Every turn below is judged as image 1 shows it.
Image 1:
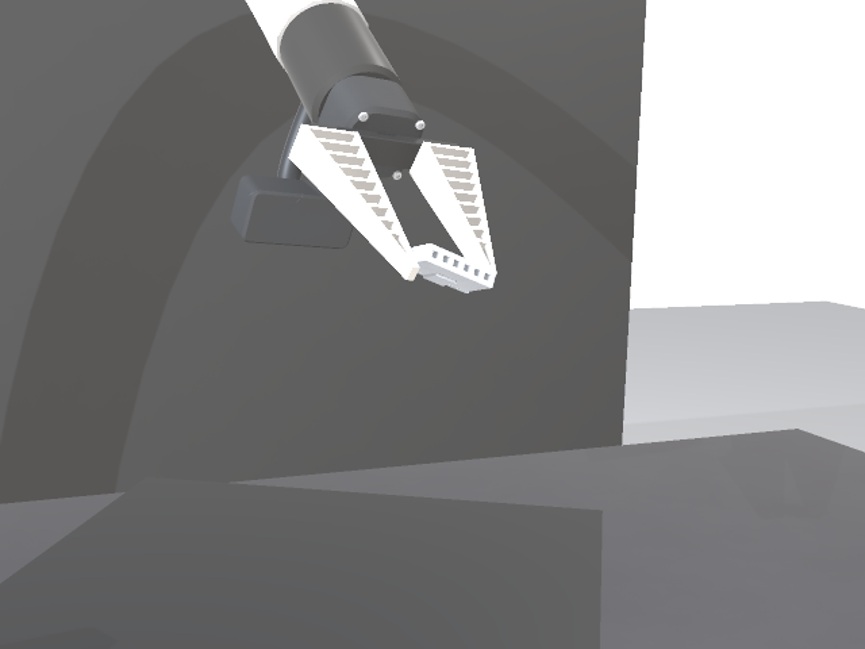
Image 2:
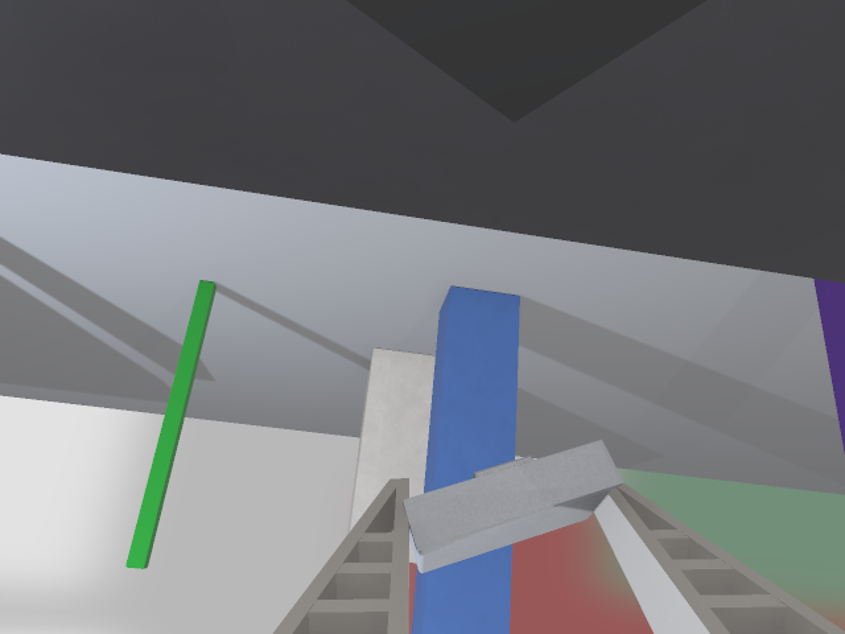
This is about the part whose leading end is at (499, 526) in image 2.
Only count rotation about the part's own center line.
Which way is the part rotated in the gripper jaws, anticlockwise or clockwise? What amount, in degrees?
16° clockwise
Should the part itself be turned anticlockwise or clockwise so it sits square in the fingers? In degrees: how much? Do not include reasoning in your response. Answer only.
16° anticlockwise
